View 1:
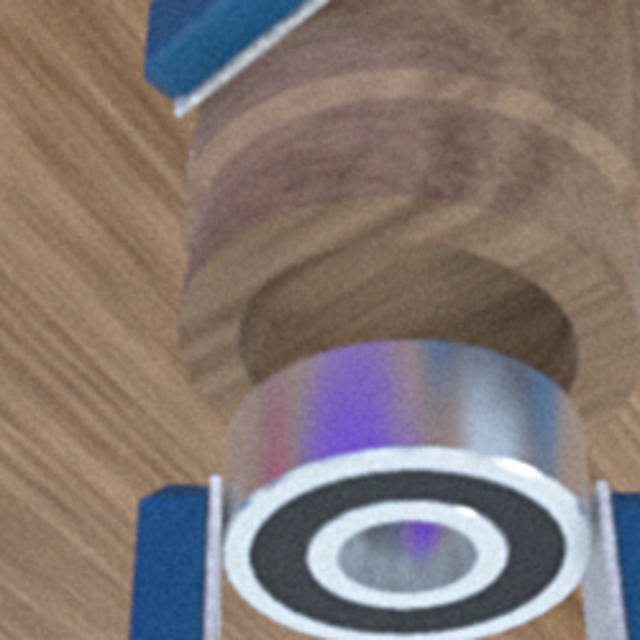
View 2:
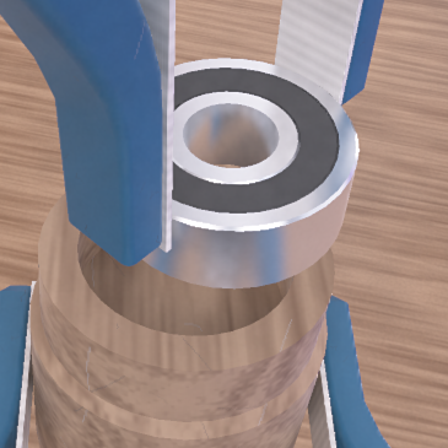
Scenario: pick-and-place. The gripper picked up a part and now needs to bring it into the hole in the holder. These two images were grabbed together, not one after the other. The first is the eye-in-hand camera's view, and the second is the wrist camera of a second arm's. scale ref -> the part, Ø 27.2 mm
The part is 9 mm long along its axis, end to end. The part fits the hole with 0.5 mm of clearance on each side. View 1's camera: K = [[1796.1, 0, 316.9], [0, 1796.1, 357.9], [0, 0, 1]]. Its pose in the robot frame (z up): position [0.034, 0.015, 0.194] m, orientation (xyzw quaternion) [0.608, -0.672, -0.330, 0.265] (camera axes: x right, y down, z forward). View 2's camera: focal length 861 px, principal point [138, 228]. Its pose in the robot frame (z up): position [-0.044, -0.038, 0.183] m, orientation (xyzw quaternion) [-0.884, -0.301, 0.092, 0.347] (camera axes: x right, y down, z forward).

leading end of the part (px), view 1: [403, 450]
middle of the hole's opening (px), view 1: [407, 355]
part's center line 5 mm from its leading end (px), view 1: [405, 506]
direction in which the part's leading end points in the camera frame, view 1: [0.00, -0.79, 0.61]
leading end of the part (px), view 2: [225, 195]
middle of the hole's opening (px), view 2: [186, 249]
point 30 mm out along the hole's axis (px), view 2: [212, 50]
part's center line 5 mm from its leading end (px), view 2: [228, 164]
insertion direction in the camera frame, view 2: [-0.05, 0.71, 0.70]
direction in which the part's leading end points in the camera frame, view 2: [0.02, 0.66, 0.75]
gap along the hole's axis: 12.9 mm
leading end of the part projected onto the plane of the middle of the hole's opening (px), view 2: [213, 270]
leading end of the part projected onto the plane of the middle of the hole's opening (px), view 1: [413, 319]
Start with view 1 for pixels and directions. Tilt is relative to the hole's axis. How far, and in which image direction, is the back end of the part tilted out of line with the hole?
5° to the right
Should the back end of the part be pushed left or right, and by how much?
Left, 5°
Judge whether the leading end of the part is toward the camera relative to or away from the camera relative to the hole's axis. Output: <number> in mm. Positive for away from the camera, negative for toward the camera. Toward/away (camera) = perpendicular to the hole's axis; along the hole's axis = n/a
-4.8
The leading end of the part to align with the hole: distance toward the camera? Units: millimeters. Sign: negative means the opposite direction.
-4.8
